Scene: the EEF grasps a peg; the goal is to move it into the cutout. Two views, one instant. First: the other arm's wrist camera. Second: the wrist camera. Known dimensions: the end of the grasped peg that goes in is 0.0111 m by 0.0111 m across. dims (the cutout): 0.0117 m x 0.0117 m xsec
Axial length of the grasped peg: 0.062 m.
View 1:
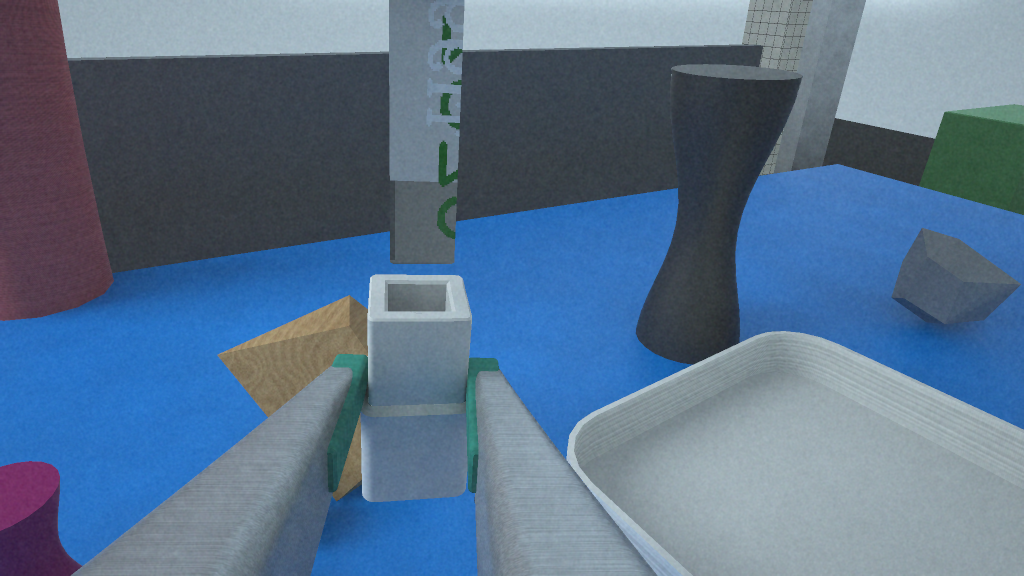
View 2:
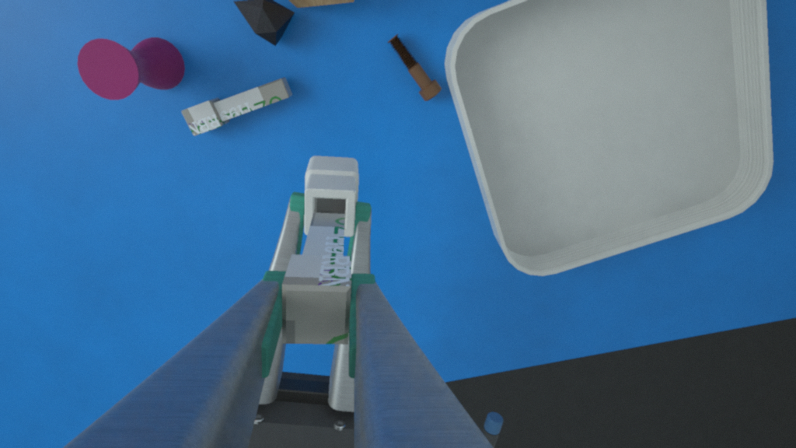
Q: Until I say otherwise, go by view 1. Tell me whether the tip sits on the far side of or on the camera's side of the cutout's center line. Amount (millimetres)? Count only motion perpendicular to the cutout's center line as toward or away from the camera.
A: camera's side, 2 mm

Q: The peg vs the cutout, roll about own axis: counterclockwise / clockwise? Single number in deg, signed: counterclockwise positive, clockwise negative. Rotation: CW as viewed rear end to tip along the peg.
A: 0

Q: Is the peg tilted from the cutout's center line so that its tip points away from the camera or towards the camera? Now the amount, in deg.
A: towards, 4°
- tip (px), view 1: [421, 254]
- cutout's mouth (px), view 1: [418, 295]
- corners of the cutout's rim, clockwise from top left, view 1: [387, 281], [446, 281], [452, 309], [387, 309]
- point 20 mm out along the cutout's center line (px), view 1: [422, 195]
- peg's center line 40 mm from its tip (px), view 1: [424, 14]
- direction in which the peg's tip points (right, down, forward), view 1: [-0.08, 0.92, 0.39]
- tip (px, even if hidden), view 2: [328, 227]
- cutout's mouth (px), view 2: [329, 213]
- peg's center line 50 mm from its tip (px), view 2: [319, 292]
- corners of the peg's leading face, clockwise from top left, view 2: [314, 213], [343, 214], [342, 241], [314, 240]
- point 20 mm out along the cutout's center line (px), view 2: [327, 235]
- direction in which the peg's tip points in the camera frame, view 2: [-0.09, -0.33, 0.94]
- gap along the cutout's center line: 9 mm
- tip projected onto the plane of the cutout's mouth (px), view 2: [329, 217]
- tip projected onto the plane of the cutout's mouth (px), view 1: [419, 299]
